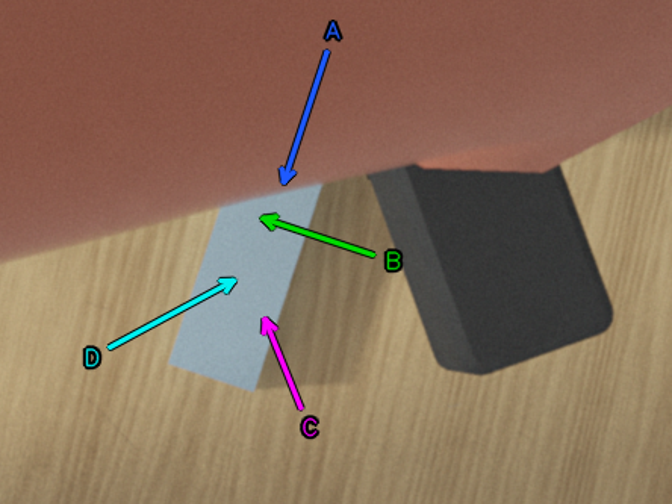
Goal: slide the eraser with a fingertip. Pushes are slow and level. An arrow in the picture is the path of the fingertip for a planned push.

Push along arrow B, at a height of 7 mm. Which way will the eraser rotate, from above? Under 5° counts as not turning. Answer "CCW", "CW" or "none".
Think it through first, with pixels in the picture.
The push goes from [373, 254] to [263, 218].
In the picture, it goes mostly left.
The center of mass is at [245, 272].
The push's line passes above the center of mass.
Pushing left, above the center of mass, turns it counterclockwise.
Answer: CCW
